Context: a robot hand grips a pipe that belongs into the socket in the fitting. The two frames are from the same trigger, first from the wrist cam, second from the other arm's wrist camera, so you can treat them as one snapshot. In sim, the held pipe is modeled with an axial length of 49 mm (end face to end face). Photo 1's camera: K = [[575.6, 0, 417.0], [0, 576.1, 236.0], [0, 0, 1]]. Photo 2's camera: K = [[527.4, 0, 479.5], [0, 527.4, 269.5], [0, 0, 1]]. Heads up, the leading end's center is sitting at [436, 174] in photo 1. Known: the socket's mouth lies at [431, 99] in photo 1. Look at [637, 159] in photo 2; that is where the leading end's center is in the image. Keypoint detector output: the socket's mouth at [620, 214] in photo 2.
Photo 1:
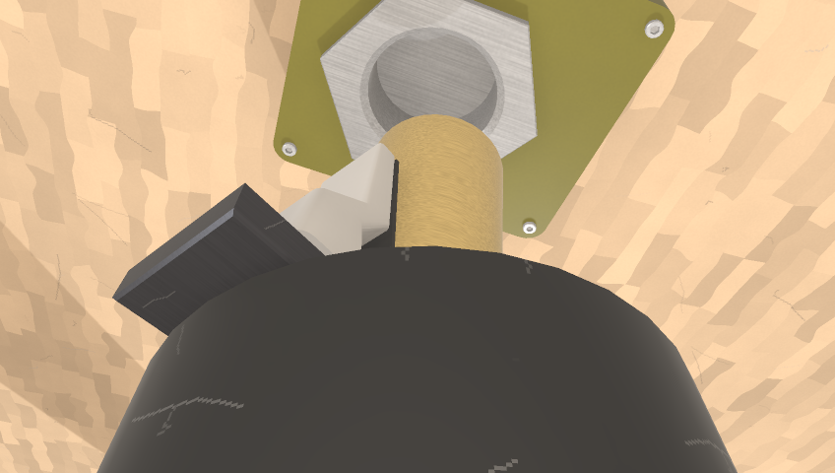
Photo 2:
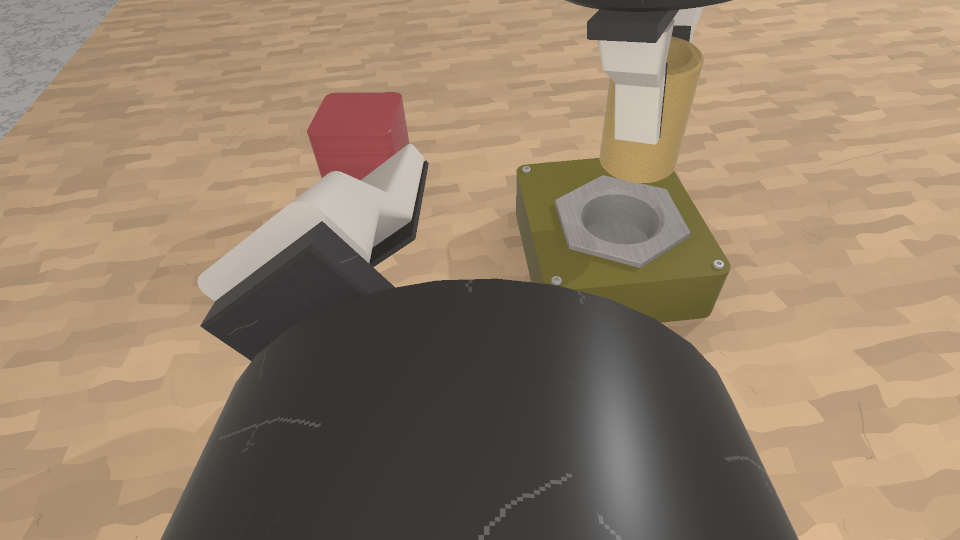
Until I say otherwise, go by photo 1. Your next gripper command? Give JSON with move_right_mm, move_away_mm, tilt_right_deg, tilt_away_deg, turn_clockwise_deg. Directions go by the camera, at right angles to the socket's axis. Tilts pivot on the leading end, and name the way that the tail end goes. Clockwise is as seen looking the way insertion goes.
{"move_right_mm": -4.0, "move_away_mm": -6.1, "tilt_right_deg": 2, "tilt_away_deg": 2, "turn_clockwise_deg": 0}
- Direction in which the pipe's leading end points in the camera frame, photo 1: [0.12, -0.62, 0.78]
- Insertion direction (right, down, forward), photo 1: [0.09, -0.65, 0.75]
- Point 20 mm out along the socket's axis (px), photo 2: [627, 181]
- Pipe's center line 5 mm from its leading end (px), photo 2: [639, 149]
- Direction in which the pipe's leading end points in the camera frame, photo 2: [0.07, 0.66, 0.75]
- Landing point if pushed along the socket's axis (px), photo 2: [627, 207]
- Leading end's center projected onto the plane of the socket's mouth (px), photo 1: [442, 119]
